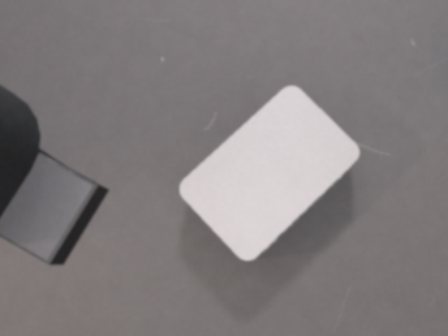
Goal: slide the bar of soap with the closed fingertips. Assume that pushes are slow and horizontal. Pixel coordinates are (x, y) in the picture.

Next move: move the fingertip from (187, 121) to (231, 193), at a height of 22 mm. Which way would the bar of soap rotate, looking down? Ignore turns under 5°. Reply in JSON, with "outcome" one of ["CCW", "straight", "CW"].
{"outcome": "CCW"}

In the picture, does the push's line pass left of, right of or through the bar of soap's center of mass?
Left of it

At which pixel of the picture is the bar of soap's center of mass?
(270, 175)
